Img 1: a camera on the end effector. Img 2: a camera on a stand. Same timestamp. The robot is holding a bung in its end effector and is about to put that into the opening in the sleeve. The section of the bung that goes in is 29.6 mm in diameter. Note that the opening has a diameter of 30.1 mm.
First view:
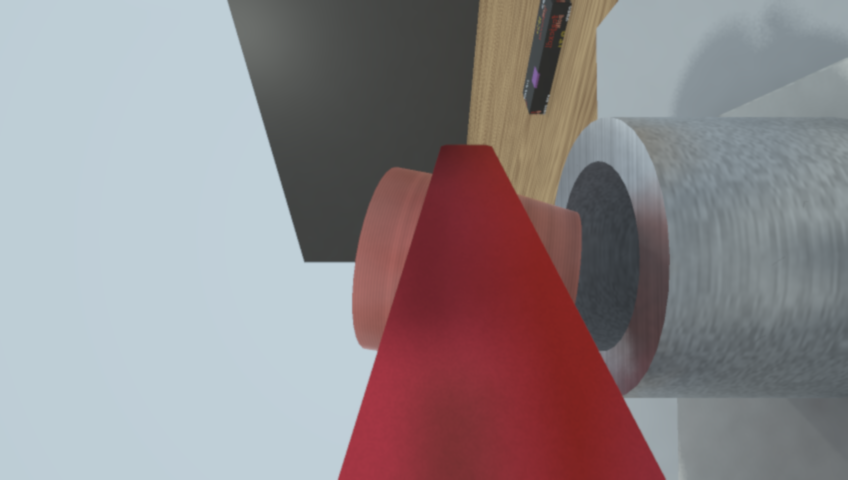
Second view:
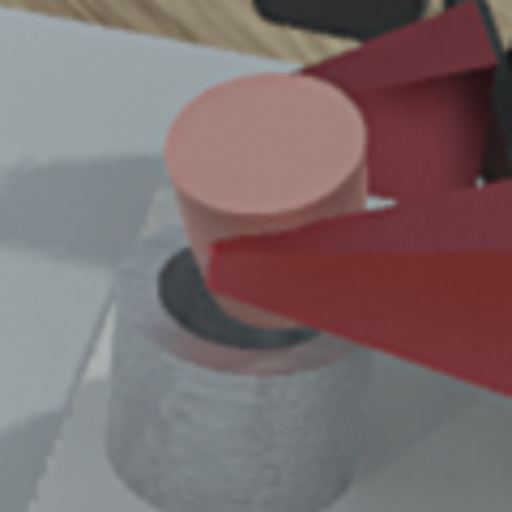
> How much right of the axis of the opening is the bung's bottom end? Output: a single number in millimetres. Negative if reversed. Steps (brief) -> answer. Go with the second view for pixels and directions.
Leading end at (283, 272), opening at (248, 291)
Gap along the axis ≈ 4.8 mm
Pushed straight in, it lands at (280, 296)
Its miss has a component of 31.9 px right
Scale that way ≈ 6.15 px/mm
Offset = 31.9 / 6.15 = 5.2 mm
Final answer: 5.2
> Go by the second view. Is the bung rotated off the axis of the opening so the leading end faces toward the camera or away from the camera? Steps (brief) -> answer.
Leading end at (283, 272)
20 mm back along its center line: (270, 186)
If it were straight, that would be at (295, 173)
The difference has a component of 12.5 px toward the camera
At about 3.71 px/mm, that's 12.5 / 3.71 = 3.4 mm
Its rear end leans asin(3.4 / 20) = 10° that way, so its leading end points away from the camera
Final answer: away
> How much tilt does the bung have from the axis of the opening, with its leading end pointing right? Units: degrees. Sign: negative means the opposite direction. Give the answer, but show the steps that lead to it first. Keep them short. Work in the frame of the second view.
Leading end at (283, 272)
20 mm back along its center line: (270, 186)
If it were straight, that would be at (295, 173)
The difference has a component of 22.7 px left
At about 6.33 px/mm, that's 22.7 / 6.33 = 3.6 mm
Its rear end leans asin(3.6 / 20) = 10° that way, so its leading end points right
Final answer: 10
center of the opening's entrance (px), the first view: (592, 255)
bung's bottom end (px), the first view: (563, 287)
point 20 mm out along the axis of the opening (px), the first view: (468, 255)
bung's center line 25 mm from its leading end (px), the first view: (413, 262)
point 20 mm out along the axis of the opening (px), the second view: (259, 193)
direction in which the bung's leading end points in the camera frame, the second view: [0.13, 0.72, 0.68]
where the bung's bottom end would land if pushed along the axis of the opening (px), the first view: (593, 287)
